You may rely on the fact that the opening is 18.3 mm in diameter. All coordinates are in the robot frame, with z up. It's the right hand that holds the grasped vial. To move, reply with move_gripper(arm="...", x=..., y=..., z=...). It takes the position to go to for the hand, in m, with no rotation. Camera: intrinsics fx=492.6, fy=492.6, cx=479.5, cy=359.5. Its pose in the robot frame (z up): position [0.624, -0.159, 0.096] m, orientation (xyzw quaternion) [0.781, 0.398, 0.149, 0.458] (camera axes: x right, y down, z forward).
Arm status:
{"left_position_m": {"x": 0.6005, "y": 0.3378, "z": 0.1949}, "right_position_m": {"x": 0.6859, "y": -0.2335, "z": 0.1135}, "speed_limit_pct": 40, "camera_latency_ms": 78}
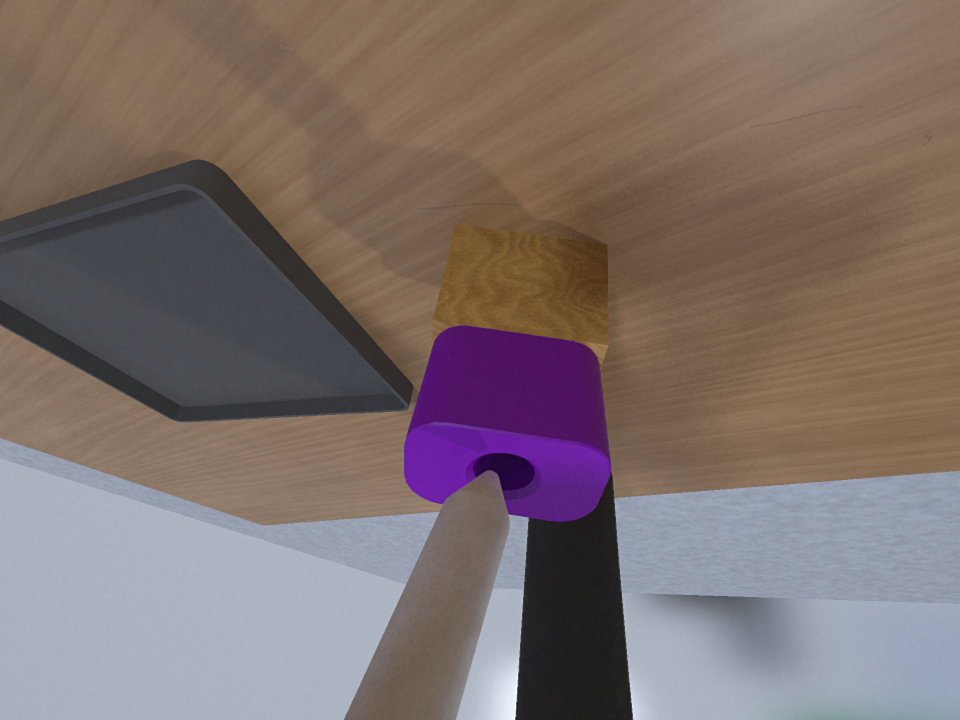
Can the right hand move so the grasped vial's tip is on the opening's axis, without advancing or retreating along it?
move_gripper(arm="right", x=0.6944, y=-0.2361, z=0.1159)
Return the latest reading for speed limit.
40%
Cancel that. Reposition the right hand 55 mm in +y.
move_gripper(arm="right", x=0.6859, y=-0.1785, z=0.1135)
